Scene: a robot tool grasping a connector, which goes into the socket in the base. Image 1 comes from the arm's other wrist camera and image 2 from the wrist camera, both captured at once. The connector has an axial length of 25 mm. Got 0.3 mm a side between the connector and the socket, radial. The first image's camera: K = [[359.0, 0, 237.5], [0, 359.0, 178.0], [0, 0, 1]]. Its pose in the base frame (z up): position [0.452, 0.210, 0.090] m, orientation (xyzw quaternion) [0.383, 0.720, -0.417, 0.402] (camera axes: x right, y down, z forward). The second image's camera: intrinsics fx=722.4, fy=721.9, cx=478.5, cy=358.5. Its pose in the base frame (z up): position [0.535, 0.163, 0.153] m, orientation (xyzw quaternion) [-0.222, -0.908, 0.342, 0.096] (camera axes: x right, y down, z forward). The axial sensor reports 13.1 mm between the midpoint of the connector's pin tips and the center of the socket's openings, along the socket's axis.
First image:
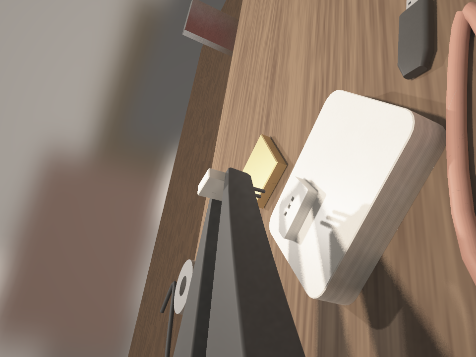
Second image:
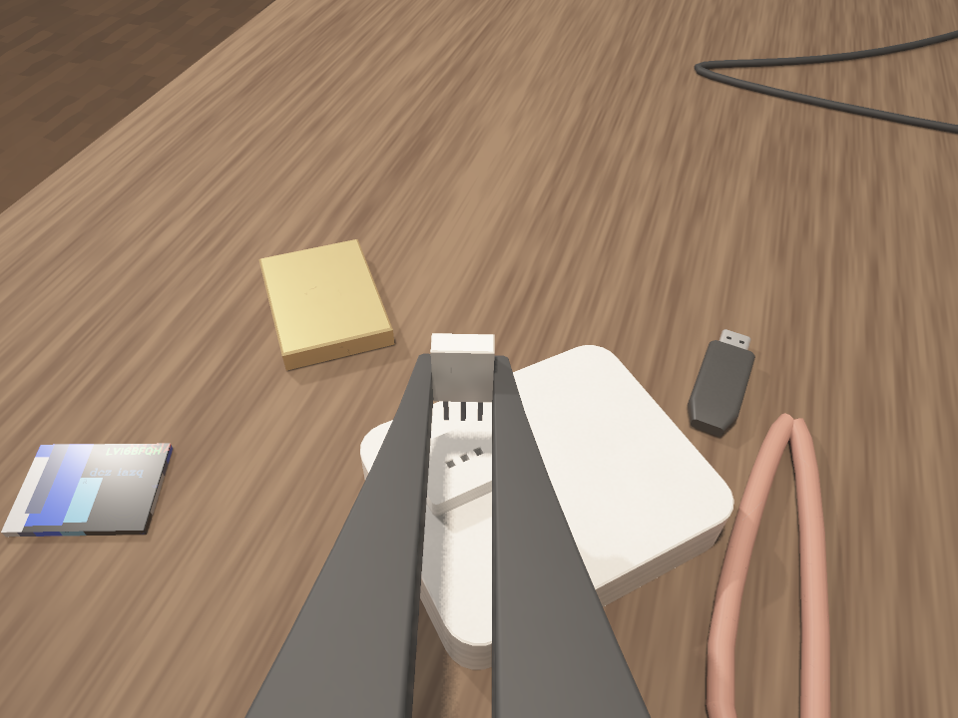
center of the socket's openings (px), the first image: [289, 206]
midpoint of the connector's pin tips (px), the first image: [260, 196]
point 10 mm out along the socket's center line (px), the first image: [267, 199]
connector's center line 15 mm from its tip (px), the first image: [226, 187]
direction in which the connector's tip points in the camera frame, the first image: [0.90, 0.25, 0.36]
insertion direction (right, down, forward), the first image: [0.90, 0.29, 0.33]
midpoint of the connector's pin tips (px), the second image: [463, 418]
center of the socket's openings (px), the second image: [465, 457]
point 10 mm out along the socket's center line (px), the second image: [465, 430]
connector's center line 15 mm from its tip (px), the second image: [463, 375]
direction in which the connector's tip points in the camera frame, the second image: [-0.01, 0.62, 0.78]
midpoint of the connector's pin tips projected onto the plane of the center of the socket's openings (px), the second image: [462, 454]
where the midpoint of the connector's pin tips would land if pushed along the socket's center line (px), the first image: [288, 205]
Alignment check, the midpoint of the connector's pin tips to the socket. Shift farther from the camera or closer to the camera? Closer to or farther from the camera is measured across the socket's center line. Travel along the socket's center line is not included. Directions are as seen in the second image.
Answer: closer
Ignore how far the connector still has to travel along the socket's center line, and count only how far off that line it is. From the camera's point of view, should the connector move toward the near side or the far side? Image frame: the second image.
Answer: Toward the near side.
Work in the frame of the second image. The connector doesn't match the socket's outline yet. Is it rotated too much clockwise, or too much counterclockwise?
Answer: It's rotated too much clockwise.
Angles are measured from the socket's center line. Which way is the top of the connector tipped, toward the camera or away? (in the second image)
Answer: toward
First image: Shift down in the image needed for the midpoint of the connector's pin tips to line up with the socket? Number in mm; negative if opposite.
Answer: 0.3
